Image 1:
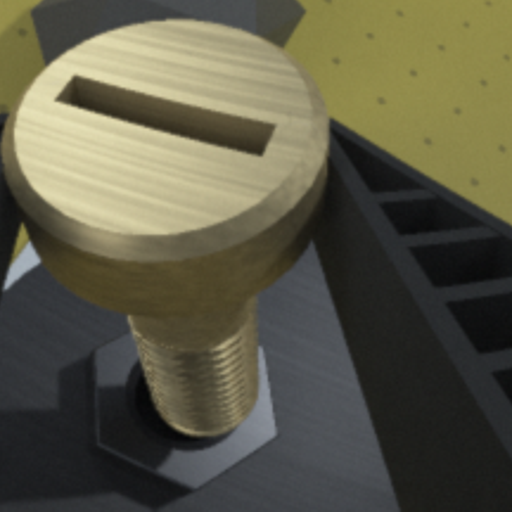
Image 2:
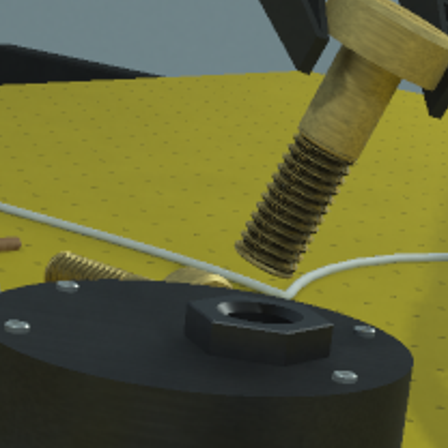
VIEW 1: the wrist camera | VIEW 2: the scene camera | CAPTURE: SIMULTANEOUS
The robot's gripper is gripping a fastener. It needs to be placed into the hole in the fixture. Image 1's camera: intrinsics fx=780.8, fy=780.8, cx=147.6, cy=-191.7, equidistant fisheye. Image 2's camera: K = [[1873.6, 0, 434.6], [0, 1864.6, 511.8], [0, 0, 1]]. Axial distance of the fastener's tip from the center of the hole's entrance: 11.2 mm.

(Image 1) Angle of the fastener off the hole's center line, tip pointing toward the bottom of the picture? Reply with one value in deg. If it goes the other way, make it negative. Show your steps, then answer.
Tip at (206, 392)
50 mm back along its center line: (176, 212)
If it were straight, that would be at (348, 263)
The difference has a component of 58.0 px toward the top of the picture
At about 8.38 px/mm, that's 58.0 / 8.38 = 6.9 mm
Its tail end leans asin(6.9 / 50) = 8° that way, so its tip points toward the bottom of the picture
=> 8
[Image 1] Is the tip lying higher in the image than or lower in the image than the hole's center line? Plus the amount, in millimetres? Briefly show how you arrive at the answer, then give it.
Tip at (206, 392), hole at (186, 395)
Gap along the axis ≈ 11.2 mm
Pushed straight in, it lands at (186, 409)
Its miss has a component of 14.1 px toward the bottom of the picture
Scale that way ≈ 5.44 px/mm
Offset = 14.1 / 5.44 = 2.6 mm
=> lower, 2.6 mm
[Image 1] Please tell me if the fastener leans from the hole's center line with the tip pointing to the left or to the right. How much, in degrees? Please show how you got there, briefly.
Tip at (206, 392)
50 mm back along its center line: (176, 212)
If it were straight, that would be at (348, 263)
The difference has a component of 155.6 px to the left
At about 9.2 px/mm, that's 155.6 / 9.2 = 16.9 mm
Its tail end leans asin(16.9 / 50) = 20° that way, so its tip points to the right
=> right, 20°
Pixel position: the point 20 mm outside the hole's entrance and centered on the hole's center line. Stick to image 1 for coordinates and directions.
(224, 361)
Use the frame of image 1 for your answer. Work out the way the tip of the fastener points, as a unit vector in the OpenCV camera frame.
[0.11, 0.91, 0.40]
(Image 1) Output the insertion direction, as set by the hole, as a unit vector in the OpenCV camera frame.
[-0.23, 0.82, 0.52]
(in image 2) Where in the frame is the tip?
(262, 262)
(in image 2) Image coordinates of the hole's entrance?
(260, 312)
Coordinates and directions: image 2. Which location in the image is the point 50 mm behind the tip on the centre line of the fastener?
(366, 71)
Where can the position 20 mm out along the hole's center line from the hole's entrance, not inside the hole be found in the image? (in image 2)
(269, 228)
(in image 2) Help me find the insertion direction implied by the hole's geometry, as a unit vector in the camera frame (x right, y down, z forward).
[-0.14, 0.94, 0.32]
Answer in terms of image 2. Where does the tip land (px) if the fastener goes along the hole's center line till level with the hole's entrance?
(257, 309)
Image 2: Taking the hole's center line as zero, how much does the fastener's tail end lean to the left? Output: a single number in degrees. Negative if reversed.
-21
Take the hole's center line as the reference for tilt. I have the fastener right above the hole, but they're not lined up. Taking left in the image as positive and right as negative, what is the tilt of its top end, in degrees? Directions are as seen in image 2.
-21°
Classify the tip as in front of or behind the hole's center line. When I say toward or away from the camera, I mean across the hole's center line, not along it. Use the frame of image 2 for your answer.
behind
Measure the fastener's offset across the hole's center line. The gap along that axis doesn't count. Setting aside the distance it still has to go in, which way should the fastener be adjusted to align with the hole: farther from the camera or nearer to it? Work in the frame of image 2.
Nearer
